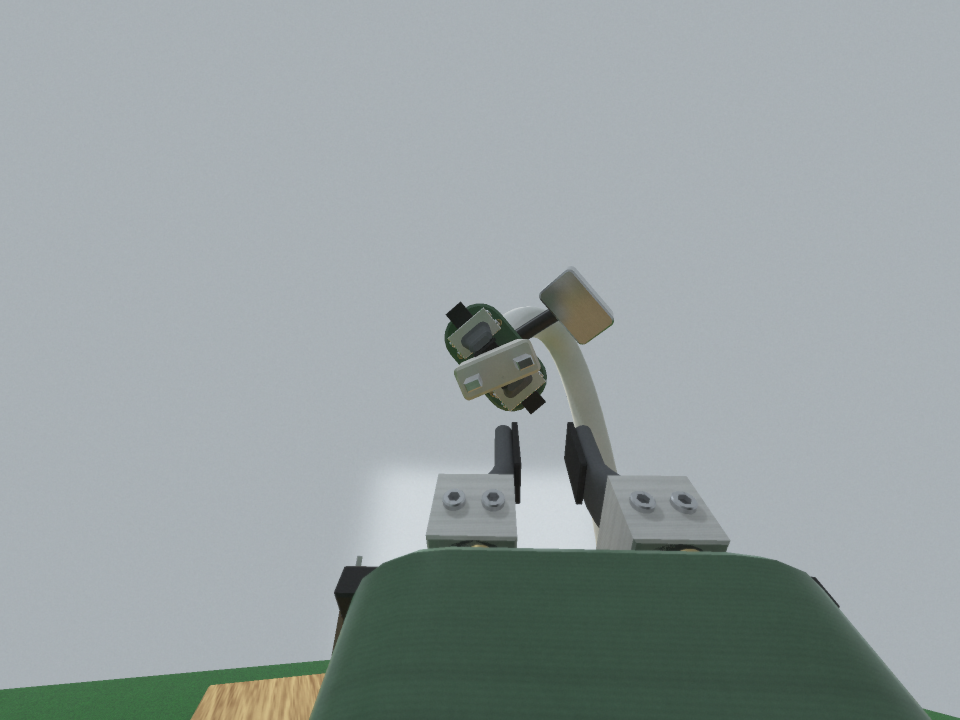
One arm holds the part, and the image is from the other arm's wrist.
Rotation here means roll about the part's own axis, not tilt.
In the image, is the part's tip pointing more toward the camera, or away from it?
toward
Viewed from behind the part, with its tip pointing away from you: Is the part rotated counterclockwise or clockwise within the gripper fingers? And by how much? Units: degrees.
18 deg counterclockwise
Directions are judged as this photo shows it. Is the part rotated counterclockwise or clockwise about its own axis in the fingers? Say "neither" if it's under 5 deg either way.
clockwise
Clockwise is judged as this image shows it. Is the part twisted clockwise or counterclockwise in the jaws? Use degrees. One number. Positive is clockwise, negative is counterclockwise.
18
